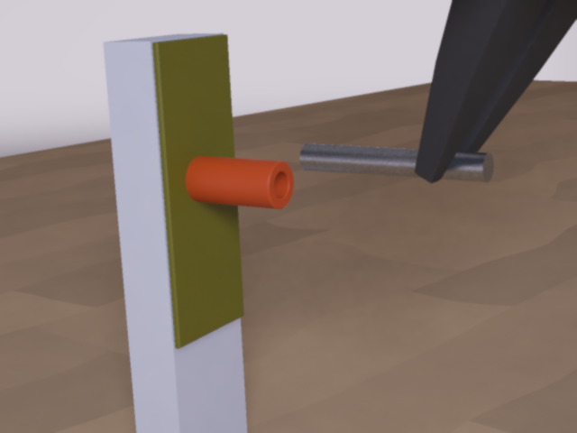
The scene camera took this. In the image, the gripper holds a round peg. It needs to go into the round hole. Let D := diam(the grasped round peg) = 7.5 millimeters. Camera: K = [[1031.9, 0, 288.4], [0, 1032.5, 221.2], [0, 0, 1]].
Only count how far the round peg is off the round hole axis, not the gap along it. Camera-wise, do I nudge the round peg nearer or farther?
farther
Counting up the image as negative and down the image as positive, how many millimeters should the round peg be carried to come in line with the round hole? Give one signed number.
+8.4 mm
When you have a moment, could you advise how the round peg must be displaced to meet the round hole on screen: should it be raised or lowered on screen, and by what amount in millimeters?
Lowered, 8.4 mm
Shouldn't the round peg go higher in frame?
No
